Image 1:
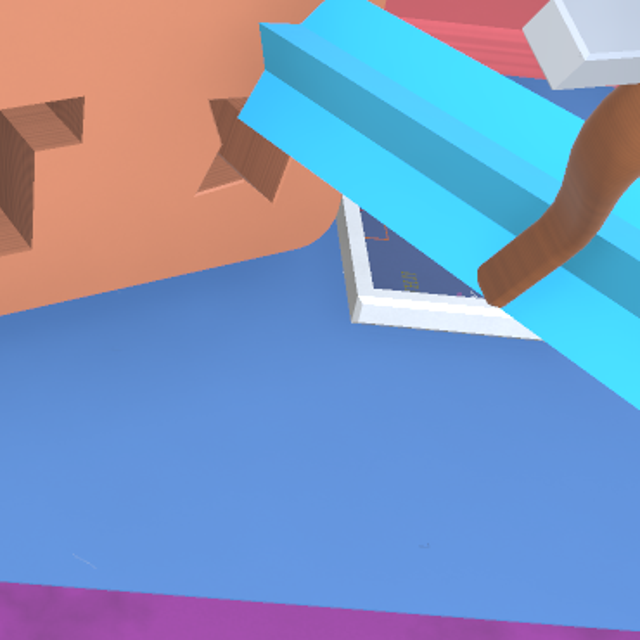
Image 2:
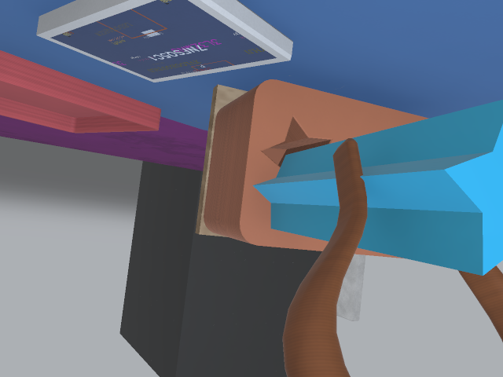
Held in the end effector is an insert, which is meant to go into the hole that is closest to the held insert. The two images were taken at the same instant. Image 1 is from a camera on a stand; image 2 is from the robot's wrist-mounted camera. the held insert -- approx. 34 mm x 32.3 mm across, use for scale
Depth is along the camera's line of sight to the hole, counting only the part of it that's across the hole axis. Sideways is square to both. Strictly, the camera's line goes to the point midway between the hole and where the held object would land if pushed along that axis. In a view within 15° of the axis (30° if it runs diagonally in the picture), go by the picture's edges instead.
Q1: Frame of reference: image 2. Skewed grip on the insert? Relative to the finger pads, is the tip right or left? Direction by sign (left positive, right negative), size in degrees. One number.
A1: -4.8
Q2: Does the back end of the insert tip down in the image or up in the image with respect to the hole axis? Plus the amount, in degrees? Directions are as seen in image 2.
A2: 0.7° up
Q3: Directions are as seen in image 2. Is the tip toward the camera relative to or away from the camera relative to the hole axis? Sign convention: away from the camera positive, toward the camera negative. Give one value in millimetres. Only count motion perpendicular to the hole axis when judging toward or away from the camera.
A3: -8.5
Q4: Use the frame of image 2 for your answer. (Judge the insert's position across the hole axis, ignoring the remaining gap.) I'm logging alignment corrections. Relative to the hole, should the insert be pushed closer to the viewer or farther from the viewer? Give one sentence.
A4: It should be pushed farther from the viewer.
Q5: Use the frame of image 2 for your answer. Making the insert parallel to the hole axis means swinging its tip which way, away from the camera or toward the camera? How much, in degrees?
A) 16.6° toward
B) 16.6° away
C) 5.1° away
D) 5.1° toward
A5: D
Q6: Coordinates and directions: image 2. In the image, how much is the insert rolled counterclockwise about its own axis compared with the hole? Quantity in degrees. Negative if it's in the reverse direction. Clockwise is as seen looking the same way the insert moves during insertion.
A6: -5.2
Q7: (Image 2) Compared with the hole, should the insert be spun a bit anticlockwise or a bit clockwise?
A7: anticlockwise
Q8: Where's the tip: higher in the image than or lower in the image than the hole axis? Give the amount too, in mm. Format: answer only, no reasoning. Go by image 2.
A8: 16.3 mm lower
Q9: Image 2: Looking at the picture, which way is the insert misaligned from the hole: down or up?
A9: Down
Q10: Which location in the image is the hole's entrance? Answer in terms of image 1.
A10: [263, 138]
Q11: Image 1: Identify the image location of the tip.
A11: [300, 65]
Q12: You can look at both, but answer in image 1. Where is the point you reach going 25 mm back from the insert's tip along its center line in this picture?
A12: [376, 114]
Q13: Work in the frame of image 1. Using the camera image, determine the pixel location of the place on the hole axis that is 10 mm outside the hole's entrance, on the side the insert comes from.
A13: [287, 158]
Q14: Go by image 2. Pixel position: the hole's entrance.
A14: [300, 157]
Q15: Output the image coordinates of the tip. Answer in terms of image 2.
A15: [289, 194]
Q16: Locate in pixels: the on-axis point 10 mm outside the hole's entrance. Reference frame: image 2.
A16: [311, 155]
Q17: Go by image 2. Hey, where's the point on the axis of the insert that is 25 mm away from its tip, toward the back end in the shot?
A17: [313, 193]
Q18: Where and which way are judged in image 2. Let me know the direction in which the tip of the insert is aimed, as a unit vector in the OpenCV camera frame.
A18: [-0.29, 0.01, 0.96]
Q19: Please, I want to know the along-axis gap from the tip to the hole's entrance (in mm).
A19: 2.3
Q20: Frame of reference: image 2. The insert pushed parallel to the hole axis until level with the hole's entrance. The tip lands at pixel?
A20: [287, 194]
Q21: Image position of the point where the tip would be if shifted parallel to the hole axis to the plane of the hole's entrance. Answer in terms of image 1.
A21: [294, 61]
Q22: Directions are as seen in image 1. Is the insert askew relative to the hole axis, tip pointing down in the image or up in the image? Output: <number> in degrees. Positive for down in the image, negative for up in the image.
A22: 3.5
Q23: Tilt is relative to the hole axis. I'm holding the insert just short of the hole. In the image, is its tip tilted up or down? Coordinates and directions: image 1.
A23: Down
